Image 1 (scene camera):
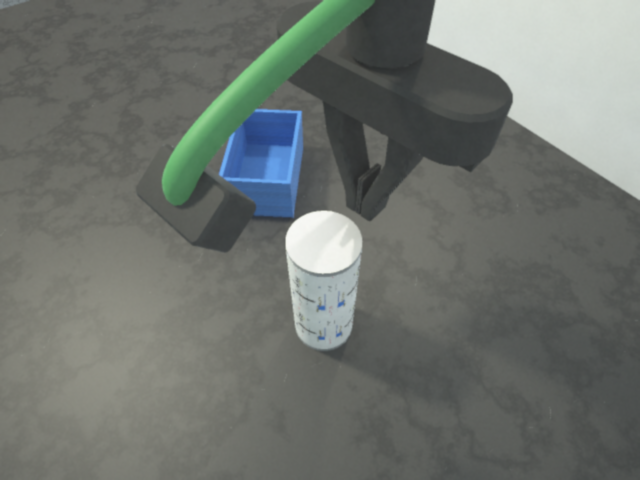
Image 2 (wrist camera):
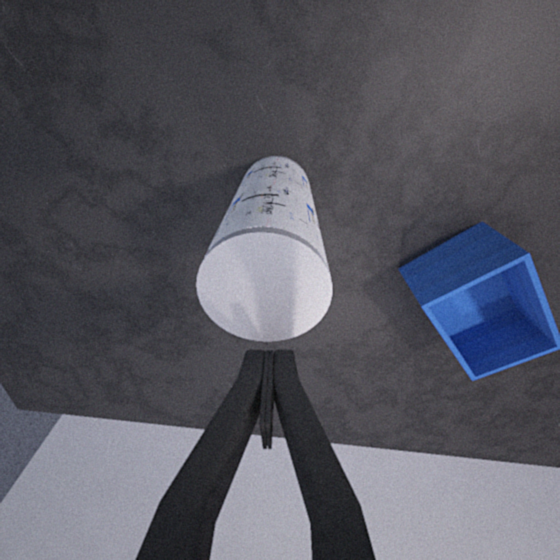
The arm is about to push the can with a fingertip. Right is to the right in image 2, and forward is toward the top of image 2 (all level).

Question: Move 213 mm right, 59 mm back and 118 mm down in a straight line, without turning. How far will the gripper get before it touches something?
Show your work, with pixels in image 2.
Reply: Path of the gripper's tip: (270, 363) to (499, 308)
Height above the table: 129 mm to 12 mm
After 160 mm, a finger hits the tray at (442, 328).
Answer: About 160 mm
